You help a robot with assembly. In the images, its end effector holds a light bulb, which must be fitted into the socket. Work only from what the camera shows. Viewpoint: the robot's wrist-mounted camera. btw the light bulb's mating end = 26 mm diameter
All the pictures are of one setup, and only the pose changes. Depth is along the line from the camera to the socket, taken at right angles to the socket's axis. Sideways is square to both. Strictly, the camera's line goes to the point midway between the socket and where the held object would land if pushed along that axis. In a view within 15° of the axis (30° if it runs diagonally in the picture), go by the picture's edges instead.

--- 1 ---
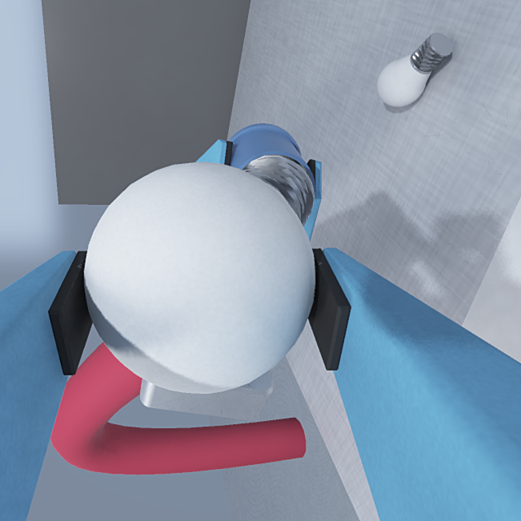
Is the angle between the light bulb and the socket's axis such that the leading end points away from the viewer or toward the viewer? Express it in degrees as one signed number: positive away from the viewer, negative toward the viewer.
14
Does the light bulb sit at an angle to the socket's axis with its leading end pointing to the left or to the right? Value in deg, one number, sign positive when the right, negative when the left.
22
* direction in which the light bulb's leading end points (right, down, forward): [0.41, -0.42, 0.81]

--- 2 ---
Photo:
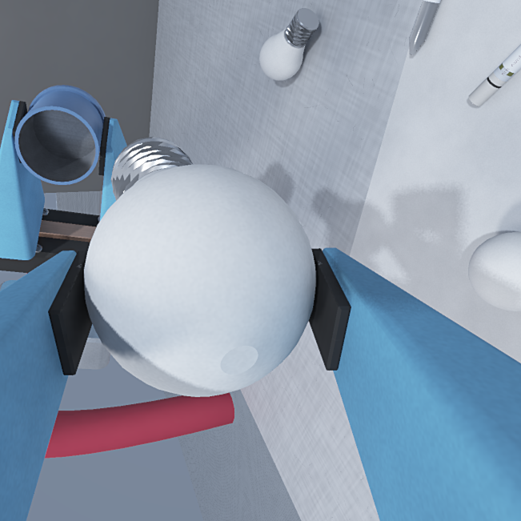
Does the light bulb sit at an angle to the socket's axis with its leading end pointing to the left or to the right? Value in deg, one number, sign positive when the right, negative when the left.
-9
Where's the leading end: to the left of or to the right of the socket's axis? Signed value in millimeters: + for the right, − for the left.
31.7
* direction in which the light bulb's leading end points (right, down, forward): [-0.29, -0.54, 0.79]

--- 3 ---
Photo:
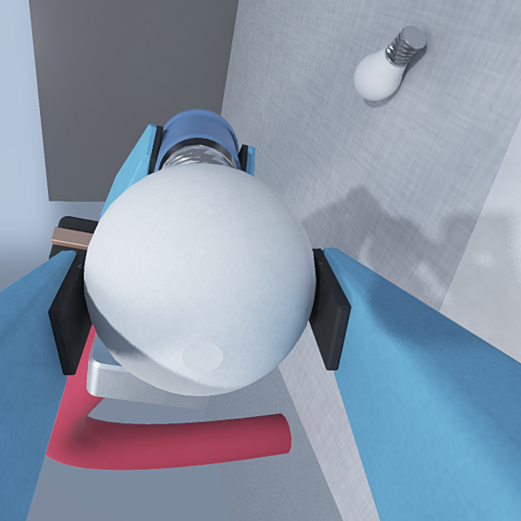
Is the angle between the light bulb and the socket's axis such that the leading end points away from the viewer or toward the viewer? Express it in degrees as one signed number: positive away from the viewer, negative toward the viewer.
0
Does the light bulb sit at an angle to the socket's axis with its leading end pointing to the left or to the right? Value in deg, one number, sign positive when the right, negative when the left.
0
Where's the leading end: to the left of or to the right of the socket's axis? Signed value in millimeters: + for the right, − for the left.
0.1
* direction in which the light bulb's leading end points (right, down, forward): [-0.03, -0.50, 0.86]

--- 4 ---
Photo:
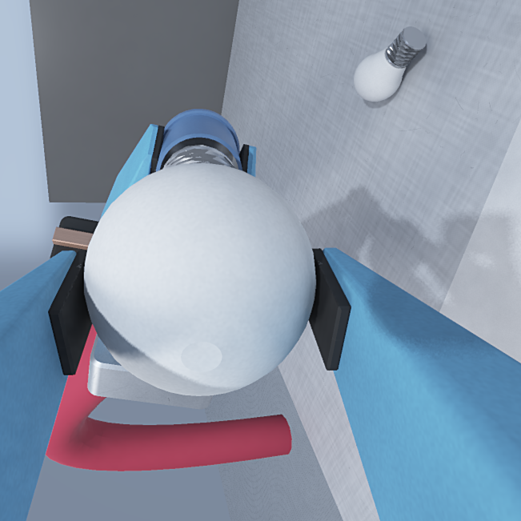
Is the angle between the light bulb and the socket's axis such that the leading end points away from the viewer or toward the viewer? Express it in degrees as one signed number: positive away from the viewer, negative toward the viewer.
0
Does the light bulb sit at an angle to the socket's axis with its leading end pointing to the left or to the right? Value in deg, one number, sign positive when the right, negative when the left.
0
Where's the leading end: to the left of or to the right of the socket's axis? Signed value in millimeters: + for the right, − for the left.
0.0
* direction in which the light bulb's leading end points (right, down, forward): [-0.03, -0.50, 0.86]
